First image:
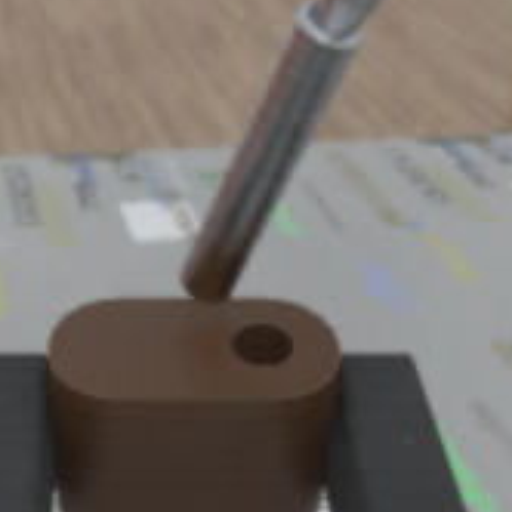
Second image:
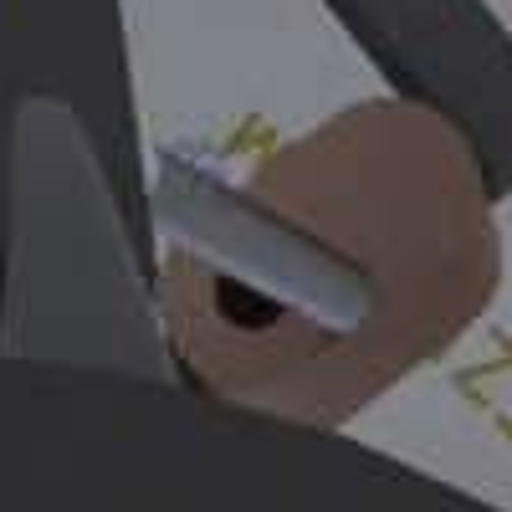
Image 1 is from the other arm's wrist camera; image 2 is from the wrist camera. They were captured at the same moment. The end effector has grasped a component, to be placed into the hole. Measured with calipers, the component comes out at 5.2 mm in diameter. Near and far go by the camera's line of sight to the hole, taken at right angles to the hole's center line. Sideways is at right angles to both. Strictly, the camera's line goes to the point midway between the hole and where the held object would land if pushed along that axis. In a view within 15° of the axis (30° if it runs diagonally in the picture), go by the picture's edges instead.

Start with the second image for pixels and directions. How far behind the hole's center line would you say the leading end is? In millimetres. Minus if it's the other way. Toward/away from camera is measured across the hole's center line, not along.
-4.3

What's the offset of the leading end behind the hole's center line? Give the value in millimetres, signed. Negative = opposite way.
-4.3

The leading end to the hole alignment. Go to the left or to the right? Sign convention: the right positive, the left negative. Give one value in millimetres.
-5.8

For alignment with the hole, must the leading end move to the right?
No

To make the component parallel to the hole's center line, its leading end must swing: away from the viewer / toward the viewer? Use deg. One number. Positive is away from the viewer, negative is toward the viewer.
+9

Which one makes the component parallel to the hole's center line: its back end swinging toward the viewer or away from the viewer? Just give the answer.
Toward
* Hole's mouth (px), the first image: (262, 344)
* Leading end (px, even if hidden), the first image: (205, 284)
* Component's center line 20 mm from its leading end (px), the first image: (277, 136)
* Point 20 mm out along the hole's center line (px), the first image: (276, 163)
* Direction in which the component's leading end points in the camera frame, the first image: [-0.26, 0.64, 0.72]
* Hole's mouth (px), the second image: (251, 291)
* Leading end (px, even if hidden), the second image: (344, 295)
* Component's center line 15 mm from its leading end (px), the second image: (247, 241)
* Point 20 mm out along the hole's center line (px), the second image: (206, 214)
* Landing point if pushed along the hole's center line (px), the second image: (349, 305)
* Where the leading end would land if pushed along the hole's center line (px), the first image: (204, 307)

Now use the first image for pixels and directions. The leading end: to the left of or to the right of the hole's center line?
Left

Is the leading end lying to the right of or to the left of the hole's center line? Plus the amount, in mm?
5.6 mm left

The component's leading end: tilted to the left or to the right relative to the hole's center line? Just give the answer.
Left

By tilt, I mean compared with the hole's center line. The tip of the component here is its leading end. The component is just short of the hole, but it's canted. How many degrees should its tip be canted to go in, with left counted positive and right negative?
-16°
